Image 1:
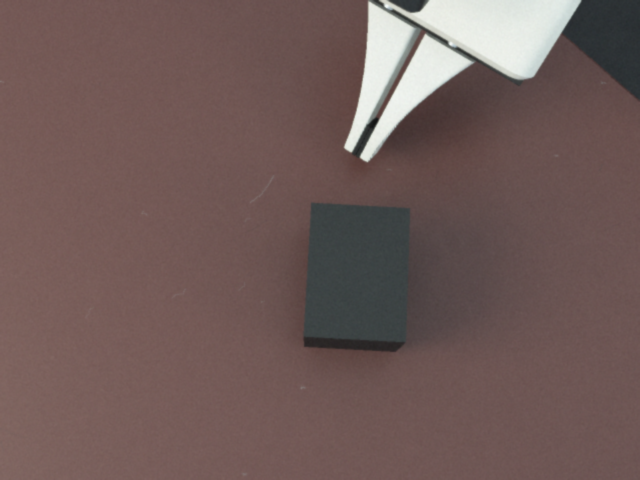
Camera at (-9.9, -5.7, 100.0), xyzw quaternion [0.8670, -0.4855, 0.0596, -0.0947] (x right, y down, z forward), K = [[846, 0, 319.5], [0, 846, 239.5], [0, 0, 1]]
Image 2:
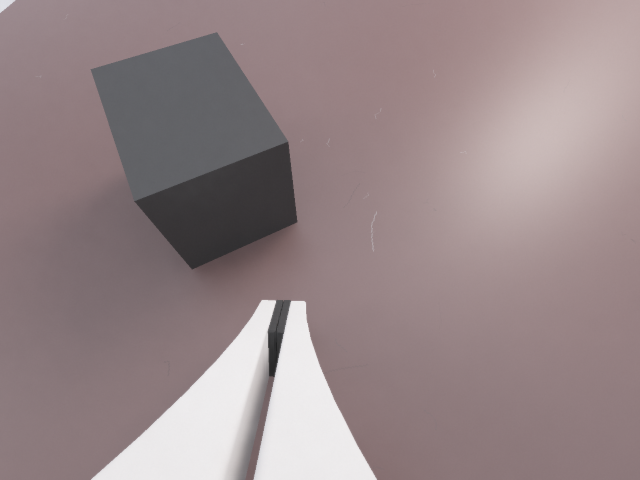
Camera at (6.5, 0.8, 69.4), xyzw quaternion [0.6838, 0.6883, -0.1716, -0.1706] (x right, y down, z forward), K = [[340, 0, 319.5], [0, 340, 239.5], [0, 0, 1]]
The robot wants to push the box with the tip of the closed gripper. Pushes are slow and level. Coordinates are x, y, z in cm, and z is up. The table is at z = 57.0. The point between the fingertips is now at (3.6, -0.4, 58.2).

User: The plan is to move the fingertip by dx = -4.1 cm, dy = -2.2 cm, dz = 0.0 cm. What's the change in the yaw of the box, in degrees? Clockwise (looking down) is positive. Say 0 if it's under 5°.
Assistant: 0

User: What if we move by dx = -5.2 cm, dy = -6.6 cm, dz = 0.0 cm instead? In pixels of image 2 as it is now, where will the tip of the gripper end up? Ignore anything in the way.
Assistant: (129, 192)
